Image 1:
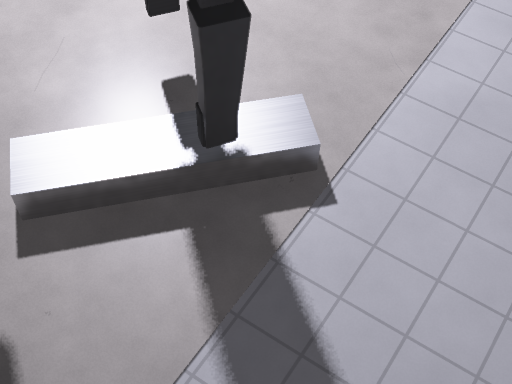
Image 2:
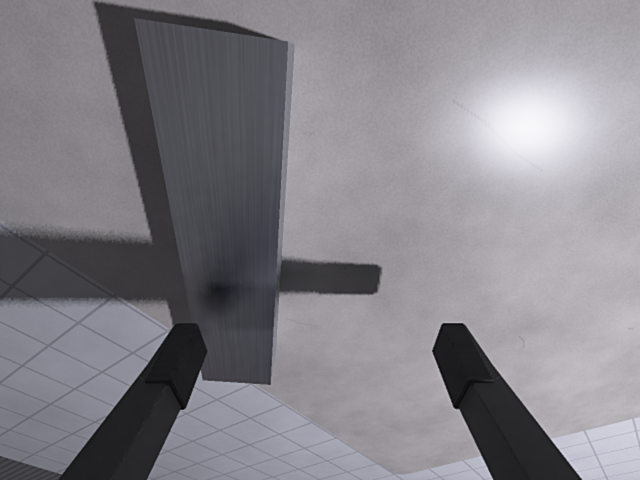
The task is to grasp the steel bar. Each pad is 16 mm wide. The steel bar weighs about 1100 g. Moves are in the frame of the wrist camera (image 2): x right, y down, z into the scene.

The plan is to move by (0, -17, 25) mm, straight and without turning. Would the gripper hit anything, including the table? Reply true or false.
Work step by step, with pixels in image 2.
Path of the gripper's tip: (319, 337) to (319, 287)
Height above the table: 35 mm to 4 mm
After 13 mm, a finger hits the steel bar at (189, 301).
Answer: true

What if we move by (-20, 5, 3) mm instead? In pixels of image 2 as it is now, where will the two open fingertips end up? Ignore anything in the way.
(159, 347) and (385, 347)

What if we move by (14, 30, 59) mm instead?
(264, 352) and (418, 352)

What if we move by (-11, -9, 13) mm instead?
(192, 308) and (401, 307)
